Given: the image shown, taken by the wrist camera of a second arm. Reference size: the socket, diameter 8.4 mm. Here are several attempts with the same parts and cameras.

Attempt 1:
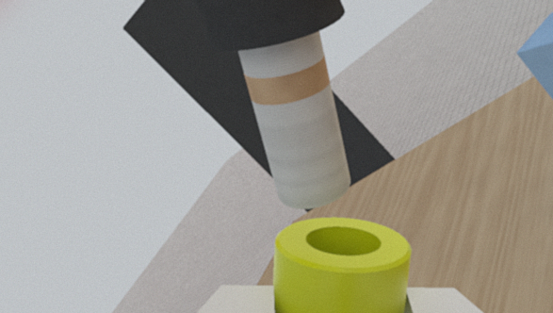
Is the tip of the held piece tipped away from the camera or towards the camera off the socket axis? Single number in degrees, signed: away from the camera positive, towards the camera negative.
+10.7

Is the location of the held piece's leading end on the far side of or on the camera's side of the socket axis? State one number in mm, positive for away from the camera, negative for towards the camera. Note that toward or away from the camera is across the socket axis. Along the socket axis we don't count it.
+2.2

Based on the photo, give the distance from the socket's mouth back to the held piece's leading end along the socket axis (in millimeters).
4.8

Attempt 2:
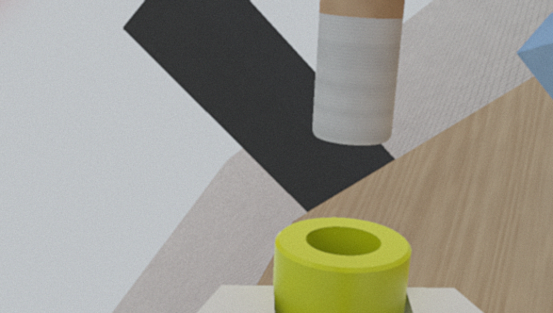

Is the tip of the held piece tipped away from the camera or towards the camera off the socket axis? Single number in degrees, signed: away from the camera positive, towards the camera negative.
0.0

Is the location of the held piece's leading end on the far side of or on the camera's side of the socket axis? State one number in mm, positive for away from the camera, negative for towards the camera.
0.0

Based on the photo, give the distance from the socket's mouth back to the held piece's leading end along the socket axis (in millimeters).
11.7

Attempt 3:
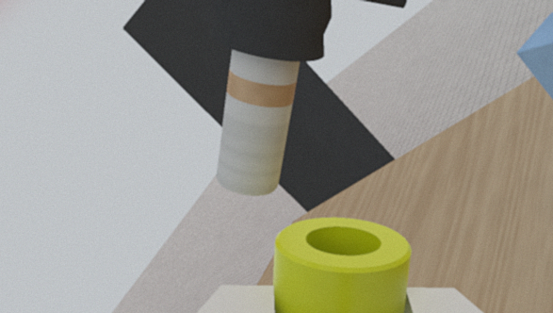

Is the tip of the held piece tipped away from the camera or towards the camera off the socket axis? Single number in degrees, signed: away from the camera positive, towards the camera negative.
+6.8

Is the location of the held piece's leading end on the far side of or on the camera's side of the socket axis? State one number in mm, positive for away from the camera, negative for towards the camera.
+16.6

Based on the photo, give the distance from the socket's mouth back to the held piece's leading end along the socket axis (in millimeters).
0.8

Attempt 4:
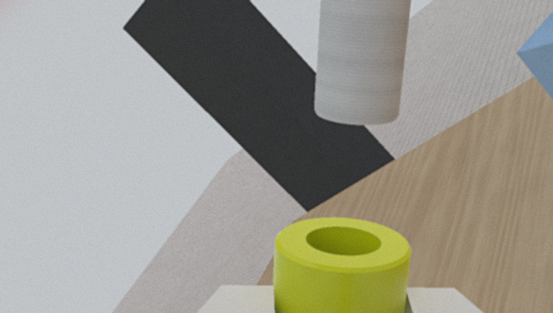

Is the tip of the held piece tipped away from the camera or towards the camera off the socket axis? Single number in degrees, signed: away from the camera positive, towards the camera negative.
+2.1

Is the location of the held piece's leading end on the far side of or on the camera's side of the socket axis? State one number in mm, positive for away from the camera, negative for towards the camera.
-3.7

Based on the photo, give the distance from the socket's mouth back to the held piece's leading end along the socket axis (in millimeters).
14.7

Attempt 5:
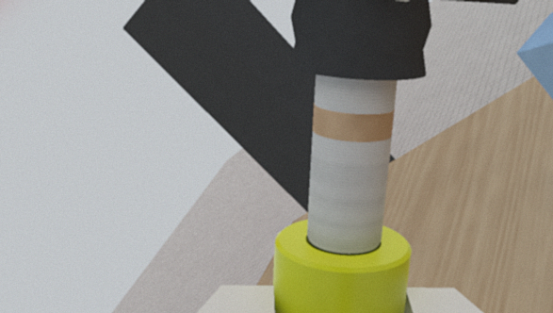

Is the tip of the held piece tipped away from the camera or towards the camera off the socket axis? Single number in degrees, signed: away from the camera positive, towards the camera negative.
0.0

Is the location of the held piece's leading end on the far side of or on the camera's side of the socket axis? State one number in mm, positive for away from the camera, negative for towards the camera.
0.0

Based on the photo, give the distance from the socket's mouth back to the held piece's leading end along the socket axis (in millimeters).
0.2

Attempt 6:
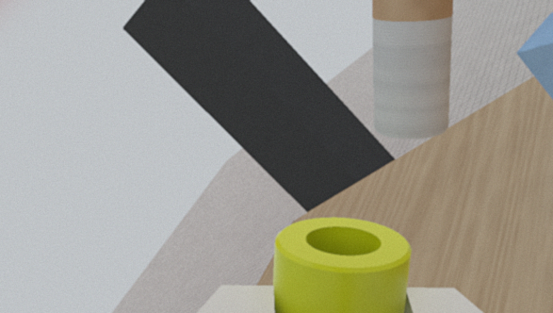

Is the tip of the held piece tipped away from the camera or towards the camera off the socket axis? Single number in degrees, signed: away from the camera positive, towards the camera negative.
+4.2

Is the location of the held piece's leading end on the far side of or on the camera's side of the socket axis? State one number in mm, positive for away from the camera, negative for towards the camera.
+5.4

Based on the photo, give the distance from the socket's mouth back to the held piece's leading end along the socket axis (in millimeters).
11.8

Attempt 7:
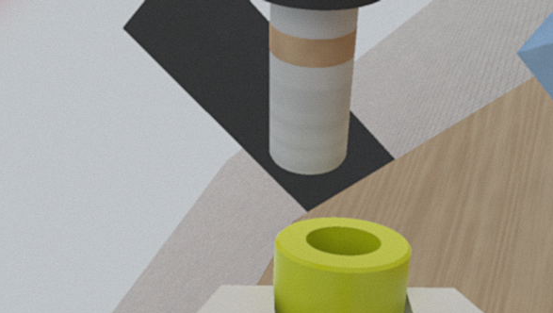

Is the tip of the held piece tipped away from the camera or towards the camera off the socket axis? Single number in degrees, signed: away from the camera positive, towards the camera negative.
+18.1

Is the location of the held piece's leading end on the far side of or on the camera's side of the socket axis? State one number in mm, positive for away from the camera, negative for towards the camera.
+1.7

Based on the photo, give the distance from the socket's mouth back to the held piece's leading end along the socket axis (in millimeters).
9.1

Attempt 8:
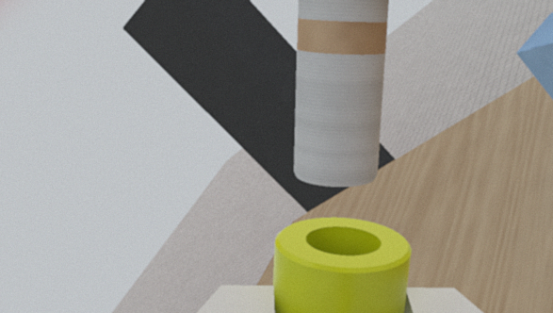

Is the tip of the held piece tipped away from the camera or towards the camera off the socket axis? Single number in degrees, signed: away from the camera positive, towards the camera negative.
-2.0

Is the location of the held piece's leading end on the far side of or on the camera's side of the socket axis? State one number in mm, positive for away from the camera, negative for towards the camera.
-4.9

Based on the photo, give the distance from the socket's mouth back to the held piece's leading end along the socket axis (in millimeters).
8.8
